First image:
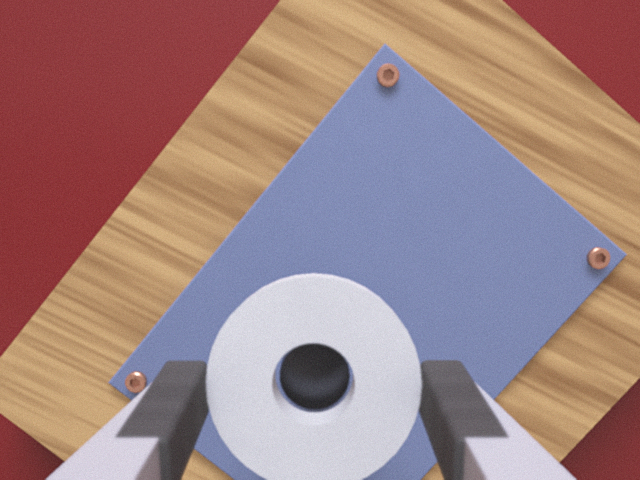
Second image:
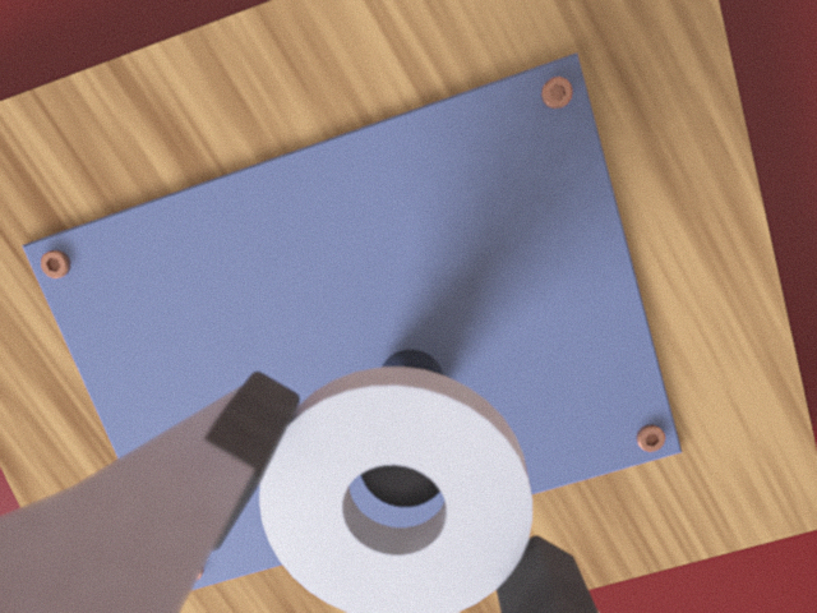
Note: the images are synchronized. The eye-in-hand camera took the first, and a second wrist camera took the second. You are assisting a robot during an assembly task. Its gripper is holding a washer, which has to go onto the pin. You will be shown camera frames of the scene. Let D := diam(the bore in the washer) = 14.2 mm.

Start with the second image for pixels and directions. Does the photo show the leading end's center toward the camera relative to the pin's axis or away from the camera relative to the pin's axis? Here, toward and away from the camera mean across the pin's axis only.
Away
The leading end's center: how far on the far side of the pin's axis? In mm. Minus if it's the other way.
1
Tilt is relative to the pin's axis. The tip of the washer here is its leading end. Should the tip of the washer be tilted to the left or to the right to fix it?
The tip should be tilted to the left.
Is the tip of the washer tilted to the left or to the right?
The tip is tilted to the right.
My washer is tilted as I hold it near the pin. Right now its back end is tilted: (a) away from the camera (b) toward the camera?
a
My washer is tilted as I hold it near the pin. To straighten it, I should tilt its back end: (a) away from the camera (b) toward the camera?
b
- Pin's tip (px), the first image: [314, 376]
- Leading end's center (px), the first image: [314, 374]
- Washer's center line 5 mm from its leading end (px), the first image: [313, 381]
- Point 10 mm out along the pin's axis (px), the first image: [314, 397]
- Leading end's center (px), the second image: [398, 484]
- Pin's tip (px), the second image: [404, 466]
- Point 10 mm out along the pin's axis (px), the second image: [401, 500]
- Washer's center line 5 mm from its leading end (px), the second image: [395, 505]
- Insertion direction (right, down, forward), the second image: [0.04, -0.23, 0.97]
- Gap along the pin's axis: 3 mm
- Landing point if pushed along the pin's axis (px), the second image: [399, 475]
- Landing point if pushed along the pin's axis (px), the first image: [314, 368]
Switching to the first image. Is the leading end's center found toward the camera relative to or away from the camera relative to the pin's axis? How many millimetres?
Toward, 2 mm
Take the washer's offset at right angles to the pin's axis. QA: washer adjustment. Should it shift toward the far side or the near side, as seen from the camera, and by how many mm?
Far side, 2 mm
